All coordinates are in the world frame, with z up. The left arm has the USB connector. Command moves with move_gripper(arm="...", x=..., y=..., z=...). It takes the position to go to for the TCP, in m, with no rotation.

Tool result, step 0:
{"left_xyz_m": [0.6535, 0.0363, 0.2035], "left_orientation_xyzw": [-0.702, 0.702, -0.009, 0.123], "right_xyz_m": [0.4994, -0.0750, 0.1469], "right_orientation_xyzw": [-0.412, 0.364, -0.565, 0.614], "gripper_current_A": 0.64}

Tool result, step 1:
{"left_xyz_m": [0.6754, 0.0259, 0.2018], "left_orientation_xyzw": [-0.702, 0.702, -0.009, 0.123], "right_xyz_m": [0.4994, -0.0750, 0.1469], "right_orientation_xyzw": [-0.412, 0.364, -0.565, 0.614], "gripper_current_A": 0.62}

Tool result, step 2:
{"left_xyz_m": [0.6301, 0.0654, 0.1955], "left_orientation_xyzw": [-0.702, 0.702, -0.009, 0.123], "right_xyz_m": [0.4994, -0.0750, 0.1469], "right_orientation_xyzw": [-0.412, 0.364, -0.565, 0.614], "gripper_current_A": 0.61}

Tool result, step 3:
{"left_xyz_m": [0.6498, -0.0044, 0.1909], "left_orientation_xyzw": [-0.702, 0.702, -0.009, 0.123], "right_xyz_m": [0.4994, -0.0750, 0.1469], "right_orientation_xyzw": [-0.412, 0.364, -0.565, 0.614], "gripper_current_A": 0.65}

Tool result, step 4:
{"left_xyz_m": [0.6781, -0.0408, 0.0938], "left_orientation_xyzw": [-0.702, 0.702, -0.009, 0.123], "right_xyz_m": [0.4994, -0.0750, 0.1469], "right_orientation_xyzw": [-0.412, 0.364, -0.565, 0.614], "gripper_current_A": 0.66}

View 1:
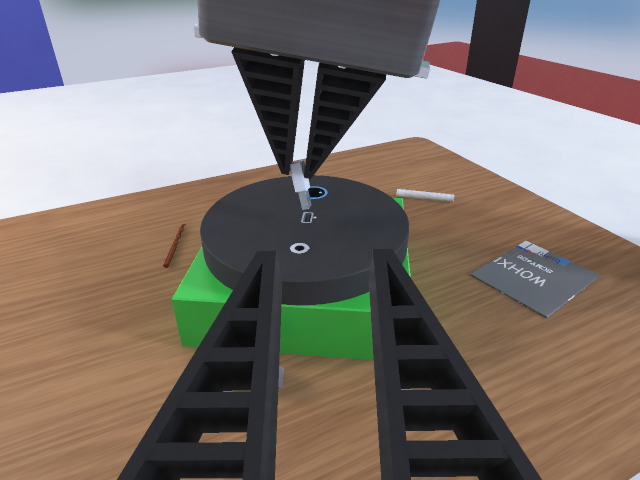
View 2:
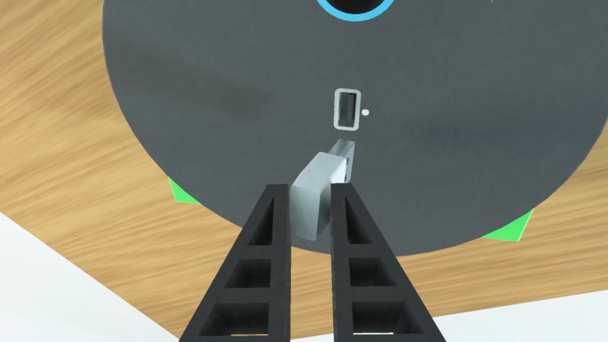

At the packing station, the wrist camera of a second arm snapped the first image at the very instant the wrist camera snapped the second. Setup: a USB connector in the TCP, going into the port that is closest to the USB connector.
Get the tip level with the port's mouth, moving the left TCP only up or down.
move_gripper(arm="left", x=0.6781, y=-0.0408, z=0.0818)
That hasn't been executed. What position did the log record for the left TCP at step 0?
[0.6535, 0.0363, 0.2035]
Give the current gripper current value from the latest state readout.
0.66 A
